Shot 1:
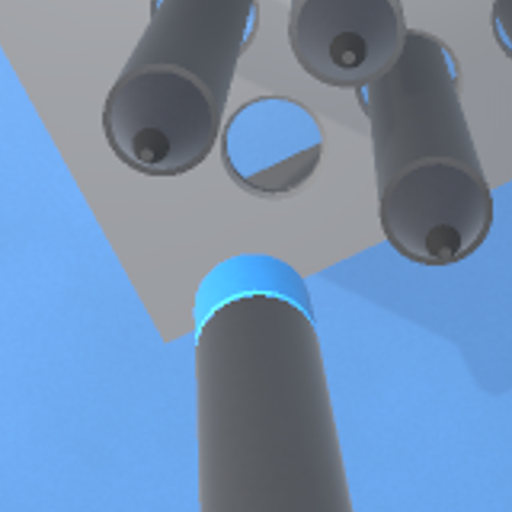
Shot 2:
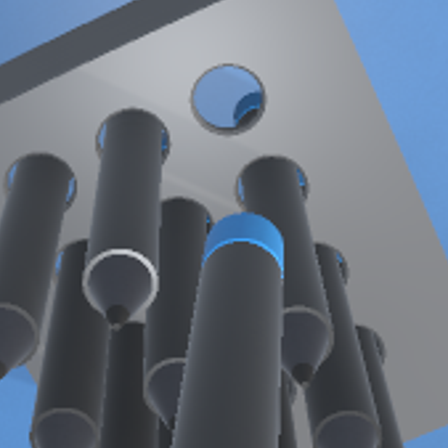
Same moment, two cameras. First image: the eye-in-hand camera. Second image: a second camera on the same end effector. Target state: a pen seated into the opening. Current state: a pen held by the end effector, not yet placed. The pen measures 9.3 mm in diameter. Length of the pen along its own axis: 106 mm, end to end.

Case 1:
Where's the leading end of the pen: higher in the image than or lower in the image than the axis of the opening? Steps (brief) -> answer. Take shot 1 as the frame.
Leading end at (252, 304), opening at (273, 147)
Gap along the axis ≈ 57.3 mm
Pushed straight in, it lands at (273, 142)
Its miss has a component of 5.5 px up in the image
Scale that way ≈ 8.83 px/mm
Offset = 5.5 / 8.83 = 0.6 mm
So: higher

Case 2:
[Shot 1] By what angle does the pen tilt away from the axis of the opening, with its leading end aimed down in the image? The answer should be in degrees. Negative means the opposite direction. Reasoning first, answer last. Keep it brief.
Leading end at (252, 304)
30 mm back along its center line: (270, 464)
If it were straight, that would be at (233, 450)
The difference has a component of 15.5 px down in the image
At about 14.37 px/mm, that's 15.5 / 14.37 = 1.1 mm
Its back end leans asin(1.1 / 30) = 2° that way, so its leading end points up in the image
So: -2

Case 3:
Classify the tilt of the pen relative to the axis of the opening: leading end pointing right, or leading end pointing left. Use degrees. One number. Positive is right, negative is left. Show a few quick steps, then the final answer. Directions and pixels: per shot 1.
Leading end at (252, 304)
30 mm back along its center line: (270, 464)
If it were straight, that would be at (233, 450)
The difference has a component of 36.5 px right
At about 15.54 px/mm, that's 36.5 / 15.54 = 2.3 mm
Its back end leans asin(2.3 / 30) = 4° that way, so its leading end points left
So: -4
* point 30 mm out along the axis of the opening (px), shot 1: (264, 220)
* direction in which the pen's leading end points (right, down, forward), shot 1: [-0.12, -0.32, 0.94]
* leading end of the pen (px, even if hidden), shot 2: (244, 246)
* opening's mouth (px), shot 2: (228, 100)
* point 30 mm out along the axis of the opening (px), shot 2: (235, 164)
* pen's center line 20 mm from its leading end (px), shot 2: (238, 313)
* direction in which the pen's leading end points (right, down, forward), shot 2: [0.05, -0.48, 0.88]
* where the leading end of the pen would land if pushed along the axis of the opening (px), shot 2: (228, 104)
